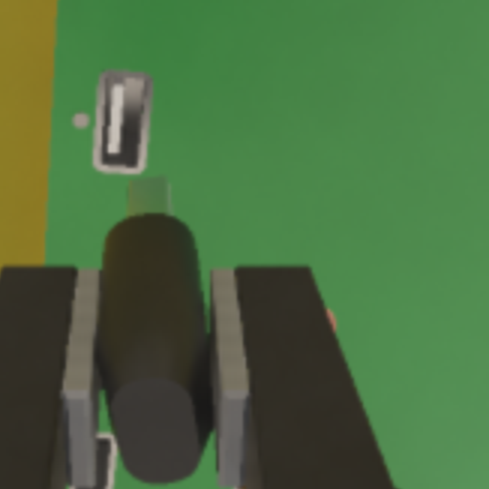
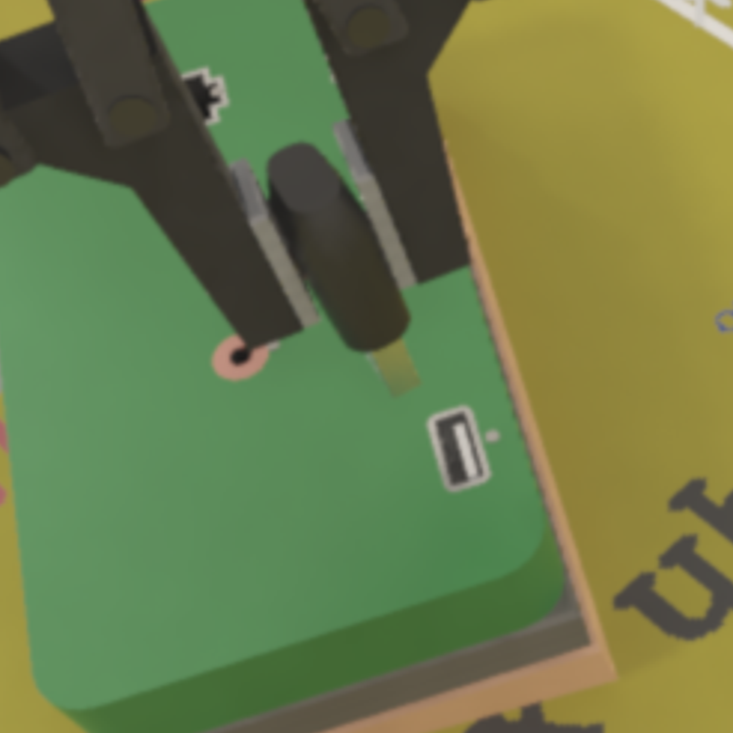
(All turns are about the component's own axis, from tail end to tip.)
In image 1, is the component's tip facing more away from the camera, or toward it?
away
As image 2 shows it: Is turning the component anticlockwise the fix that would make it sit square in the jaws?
no
